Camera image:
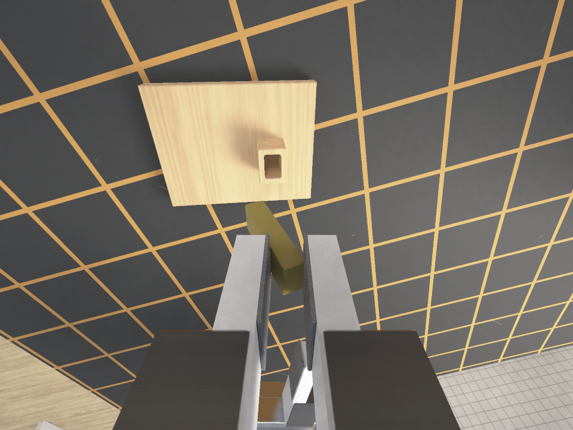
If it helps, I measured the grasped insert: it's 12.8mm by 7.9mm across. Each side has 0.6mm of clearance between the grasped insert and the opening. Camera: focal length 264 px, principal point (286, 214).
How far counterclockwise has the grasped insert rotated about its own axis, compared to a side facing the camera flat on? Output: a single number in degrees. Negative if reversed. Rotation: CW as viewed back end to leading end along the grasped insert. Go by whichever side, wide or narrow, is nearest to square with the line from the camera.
-22
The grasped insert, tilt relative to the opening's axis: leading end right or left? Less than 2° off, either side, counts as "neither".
Left
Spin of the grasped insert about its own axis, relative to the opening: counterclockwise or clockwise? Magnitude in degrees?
0°
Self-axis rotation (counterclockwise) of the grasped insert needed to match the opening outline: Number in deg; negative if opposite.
0
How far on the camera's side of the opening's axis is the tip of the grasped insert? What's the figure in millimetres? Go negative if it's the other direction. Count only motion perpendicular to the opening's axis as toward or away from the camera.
-2.5
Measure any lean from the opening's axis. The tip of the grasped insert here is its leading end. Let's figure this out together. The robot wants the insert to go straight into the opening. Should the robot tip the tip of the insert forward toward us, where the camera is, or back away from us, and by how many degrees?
Back away from us, 3 degrees.
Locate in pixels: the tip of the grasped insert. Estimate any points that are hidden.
(255, 214)
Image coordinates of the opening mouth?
(272, 167)
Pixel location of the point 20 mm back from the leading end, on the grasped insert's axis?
(273, 244)
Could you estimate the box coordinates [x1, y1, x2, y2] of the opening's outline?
[263, 154, 281, 179]
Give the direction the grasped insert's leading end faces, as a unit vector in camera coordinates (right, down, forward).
[-0.42, -0.54, 0.73]
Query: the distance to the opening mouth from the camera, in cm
14.7 cm
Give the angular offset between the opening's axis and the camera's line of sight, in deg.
24
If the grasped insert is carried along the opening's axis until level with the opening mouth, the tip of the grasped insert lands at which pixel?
(254, 172)
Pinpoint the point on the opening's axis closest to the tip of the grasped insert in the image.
(279, 207)
